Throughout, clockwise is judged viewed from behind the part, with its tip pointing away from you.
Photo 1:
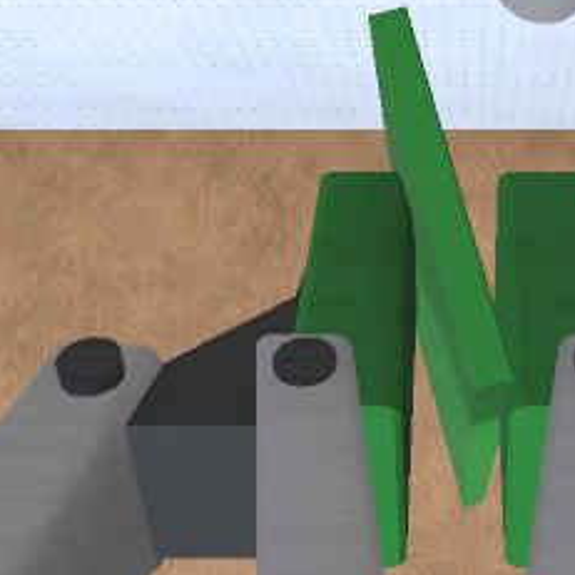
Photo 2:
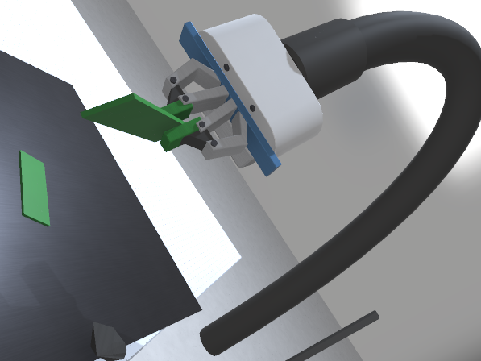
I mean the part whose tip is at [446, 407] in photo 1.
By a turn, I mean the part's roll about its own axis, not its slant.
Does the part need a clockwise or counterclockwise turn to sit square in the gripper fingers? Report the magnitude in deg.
clockwise, 15 deg

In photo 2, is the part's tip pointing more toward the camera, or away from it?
toward

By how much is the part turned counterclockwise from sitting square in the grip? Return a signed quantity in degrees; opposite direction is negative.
15
